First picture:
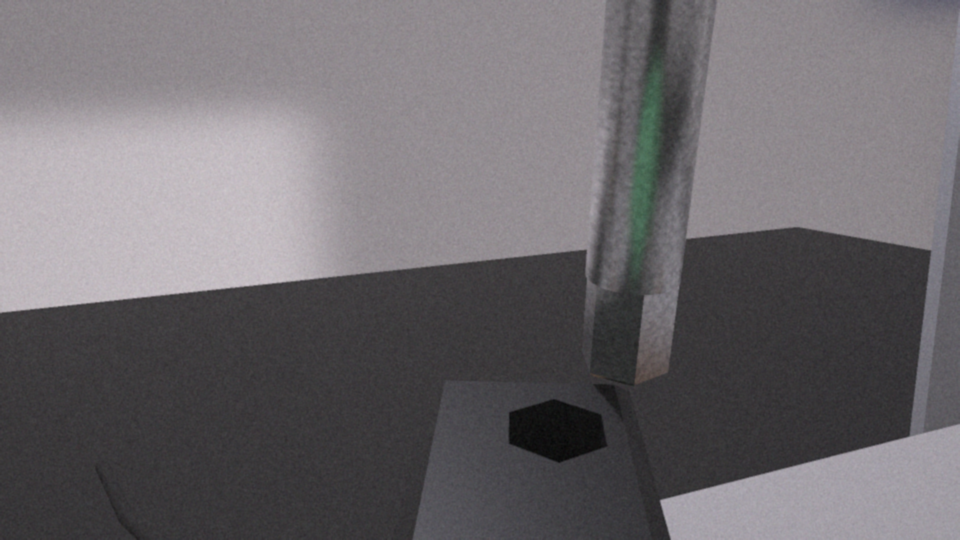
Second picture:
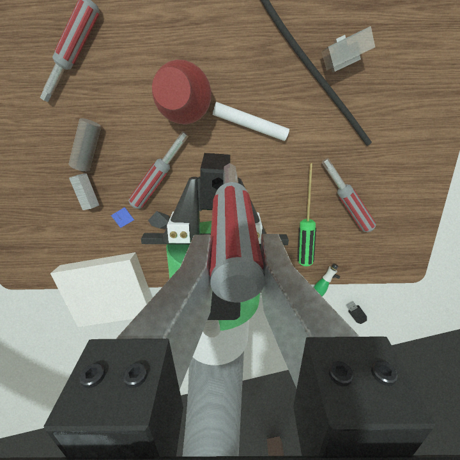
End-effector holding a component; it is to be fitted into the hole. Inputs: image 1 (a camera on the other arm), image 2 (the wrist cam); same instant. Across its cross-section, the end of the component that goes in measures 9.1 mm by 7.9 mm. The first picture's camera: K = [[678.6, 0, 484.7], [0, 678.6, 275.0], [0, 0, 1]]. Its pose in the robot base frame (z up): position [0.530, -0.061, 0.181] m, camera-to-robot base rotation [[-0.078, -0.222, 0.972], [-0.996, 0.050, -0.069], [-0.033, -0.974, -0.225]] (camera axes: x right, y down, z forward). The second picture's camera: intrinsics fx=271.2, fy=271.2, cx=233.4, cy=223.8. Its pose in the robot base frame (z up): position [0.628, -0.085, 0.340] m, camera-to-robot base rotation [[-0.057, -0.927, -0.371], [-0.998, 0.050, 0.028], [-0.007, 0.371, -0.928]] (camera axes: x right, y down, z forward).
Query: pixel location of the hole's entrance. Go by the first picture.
(556, 428)
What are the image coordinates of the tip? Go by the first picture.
(623, 366)
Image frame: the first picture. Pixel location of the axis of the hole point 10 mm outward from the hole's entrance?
(560, 327)
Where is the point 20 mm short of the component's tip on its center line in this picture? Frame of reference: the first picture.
(642, 176)
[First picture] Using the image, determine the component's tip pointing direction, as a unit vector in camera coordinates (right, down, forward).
[-0.01, 0.93, 0.37]
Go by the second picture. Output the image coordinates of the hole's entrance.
(218, 183)
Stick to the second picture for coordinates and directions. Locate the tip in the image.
(229, 169)
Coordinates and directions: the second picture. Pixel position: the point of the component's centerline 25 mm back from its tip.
(230, 183)
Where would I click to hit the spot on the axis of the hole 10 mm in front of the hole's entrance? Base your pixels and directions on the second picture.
(217, 189)
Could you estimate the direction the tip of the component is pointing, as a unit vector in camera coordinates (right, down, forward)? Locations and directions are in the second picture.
[-0.04, -0.51, 0.86]
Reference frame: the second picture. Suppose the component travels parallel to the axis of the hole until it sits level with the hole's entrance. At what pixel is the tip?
(229, 169)
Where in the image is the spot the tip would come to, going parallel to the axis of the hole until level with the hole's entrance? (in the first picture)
(622, 368)
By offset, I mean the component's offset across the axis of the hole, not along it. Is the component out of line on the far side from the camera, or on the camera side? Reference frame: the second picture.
On the camera side, 11 mm.
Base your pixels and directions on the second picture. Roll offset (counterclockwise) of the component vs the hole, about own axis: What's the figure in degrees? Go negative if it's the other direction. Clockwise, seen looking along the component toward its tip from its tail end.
5
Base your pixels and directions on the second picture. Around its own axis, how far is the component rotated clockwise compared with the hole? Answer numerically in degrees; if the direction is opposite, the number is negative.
-5
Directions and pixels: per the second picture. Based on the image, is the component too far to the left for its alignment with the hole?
No
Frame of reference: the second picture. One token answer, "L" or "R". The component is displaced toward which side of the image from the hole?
R
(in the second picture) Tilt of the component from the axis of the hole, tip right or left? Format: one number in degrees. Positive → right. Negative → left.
-1
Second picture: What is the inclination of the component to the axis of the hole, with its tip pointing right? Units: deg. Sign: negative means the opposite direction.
-1
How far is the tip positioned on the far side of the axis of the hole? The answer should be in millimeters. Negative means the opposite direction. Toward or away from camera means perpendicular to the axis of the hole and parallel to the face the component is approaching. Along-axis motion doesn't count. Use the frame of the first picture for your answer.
12
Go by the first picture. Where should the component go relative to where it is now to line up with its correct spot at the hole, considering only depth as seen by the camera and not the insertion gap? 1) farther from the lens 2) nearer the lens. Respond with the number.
2
